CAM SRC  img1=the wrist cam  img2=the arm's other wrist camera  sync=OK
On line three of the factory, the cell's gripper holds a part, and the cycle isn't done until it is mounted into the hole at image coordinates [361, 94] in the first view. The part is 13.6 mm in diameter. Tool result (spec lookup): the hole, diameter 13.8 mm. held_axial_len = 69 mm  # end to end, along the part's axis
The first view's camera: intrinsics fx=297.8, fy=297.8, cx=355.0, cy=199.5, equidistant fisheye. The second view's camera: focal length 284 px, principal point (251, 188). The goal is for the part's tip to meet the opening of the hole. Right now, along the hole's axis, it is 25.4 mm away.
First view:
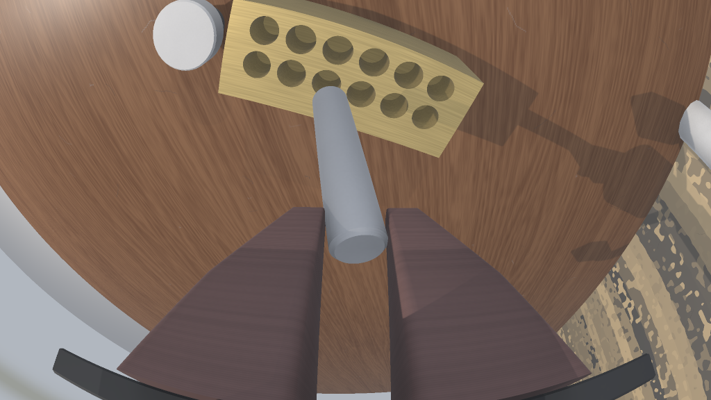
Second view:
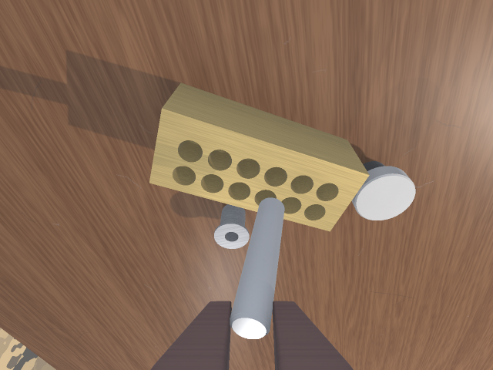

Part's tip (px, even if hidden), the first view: (329, 100)
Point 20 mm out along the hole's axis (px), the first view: (361, 112)
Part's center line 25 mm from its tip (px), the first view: (336, 135)
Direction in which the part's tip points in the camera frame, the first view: [-0.16, -0.72, 0.67]
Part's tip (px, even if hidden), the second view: (271, 207)
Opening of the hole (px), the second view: (248, 168)
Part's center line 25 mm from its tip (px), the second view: (265, 238)
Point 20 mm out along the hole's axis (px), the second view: (247, 188)
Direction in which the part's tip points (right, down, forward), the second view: [0.17, -0.52, 0.84]
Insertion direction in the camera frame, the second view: [0.00, -0.58, 0.81]
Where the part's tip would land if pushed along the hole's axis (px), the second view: (269, 180)
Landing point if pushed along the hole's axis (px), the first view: (334, 78)

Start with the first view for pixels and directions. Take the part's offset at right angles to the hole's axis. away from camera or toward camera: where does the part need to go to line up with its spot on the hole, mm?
away from camera, 7.2 mm

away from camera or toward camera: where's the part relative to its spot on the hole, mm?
toward camera, 7.2 mm

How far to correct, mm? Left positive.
-13.2 mm

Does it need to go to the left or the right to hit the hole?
right

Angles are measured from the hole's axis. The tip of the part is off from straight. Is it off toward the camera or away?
toward

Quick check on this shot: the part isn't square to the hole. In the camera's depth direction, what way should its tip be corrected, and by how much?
Away from the camera, 3°

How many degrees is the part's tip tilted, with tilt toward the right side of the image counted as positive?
-10°

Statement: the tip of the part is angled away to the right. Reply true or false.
false

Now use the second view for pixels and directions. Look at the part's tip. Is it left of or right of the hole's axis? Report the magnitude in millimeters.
12.2 mm right

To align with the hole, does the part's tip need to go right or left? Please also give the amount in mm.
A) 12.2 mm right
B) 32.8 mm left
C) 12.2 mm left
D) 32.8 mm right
C

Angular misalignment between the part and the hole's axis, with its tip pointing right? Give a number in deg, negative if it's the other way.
9
